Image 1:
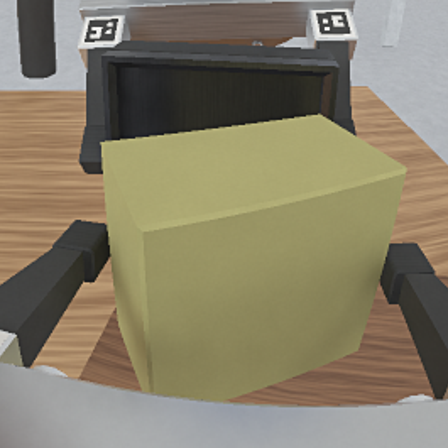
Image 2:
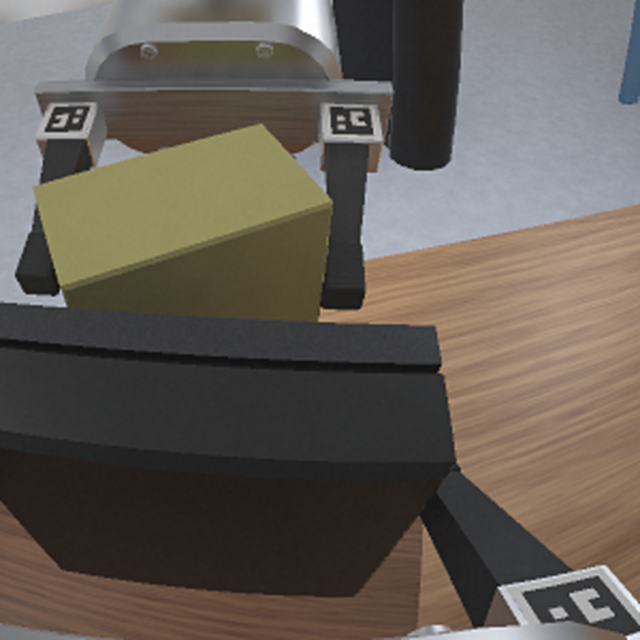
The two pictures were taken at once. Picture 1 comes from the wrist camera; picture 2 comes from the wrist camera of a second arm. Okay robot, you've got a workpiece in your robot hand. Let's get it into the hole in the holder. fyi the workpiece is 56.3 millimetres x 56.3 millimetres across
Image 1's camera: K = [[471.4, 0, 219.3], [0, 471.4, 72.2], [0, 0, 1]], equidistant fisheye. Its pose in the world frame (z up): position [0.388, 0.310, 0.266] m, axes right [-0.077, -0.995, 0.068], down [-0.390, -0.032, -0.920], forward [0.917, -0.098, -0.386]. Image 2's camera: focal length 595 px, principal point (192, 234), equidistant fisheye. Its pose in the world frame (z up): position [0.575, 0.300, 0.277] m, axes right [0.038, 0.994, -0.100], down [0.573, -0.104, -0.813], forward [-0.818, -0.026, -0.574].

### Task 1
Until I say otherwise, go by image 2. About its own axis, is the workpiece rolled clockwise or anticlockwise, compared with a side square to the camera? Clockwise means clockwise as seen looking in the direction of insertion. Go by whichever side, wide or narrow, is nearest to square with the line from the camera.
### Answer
anticlockwise
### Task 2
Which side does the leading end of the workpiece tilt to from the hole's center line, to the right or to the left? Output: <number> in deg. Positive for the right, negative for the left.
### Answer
28
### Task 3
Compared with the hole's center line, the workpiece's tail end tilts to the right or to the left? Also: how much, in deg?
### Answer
left, 28°
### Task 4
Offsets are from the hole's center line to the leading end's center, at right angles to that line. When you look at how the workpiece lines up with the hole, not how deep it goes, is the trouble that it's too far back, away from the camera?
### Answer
Yes
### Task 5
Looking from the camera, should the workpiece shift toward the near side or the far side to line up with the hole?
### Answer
Near side
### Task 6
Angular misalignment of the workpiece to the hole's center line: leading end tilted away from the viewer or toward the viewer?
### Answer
toward
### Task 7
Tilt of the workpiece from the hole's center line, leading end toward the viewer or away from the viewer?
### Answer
toward
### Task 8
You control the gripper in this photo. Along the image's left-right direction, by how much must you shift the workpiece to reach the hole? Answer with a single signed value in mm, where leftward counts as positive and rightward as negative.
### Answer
-2.3 mm
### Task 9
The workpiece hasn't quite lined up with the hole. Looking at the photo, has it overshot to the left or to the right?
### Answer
It has overshot to the left.
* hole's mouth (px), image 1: (215, 169)
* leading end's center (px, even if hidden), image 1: (215, 225)
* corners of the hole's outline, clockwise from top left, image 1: (113, 68), (324, 78), (304, 254), (124, 240)
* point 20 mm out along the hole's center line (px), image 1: (207, 203)
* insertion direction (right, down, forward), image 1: [0.09, -0.27, 0.96]
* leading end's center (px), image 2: (212, 336)
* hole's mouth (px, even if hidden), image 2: (212, 430)
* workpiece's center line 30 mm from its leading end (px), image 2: (168, 251)
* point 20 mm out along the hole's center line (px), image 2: (221, 347)
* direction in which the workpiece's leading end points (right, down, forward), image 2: [0.35, 0.61, -0.71]
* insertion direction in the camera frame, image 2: [-0.12, 0.67, -0.73]
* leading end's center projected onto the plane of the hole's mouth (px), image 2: (199, 437)
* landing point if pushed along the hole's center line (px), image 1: (223, 179)
